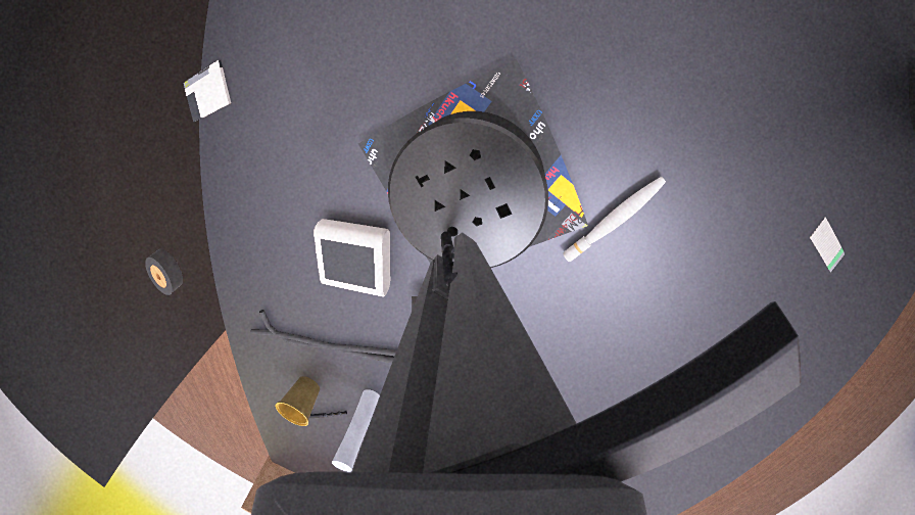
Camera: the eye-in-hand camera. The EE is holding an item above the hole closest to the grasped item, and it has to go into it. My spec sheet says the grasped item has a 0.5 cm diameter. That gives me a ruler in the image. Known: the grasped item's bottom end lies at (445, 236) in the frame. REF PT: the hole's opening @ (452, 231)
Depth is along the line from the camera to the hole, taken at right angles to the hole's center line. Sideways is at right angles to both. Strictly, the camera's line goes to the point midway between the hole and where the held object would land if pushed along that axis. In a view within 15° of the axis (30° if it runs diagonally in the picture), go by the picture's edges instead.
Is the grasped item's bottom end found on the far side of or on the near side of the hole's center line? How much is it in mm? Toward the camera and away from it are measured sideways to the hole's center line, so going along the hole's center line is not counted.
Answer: 2.3 mm to the far side

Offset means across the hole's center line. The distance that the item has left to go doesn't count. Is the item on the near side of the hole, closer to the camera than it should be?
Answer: No

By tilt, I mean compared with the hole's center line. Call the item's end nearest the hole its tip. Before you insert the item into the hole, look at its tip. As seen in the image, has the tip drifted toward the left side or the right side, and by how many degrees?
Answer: The left side, 6 degrees

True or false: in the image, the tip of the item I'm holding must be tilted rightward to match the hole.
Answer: True

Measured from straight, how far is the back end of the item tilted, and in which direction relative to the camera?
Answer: 21°, toward the camera

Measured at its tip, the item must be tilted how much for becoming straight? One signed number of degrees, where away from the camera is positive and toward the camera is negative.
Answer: -21°
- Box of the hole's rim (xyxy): [447, 226, 458, 236]
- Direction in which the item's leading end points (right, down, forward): [-0.05, -0.24, 0.97]
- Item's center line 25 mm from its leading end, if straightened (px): (434, 262)
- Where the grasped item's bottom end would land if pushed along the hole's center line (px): (447, 233)
